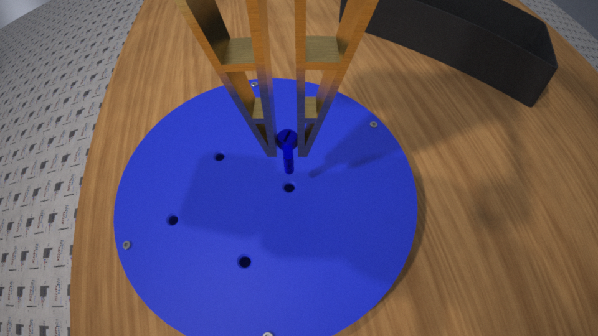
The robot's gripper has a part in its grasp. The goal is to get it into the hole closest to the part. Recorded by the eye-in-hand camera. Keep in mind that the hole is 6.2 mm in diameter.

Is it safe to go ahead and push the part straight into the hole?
No. Shift the part 1 mm to the left. Then slide it straight in.
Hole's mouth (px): [289, 186]
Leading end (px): [289, 170]
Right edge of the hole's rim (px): [294, 186]
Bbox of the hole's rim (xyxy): [283, 181, 294, 191]
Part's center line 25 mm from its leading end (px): [287, 140]
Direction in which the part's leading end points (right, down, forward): [0.01, 0.56, 0.83]
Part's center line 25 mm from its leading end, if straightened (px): [287, 140]
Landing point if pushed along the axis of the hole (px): [290, 186]
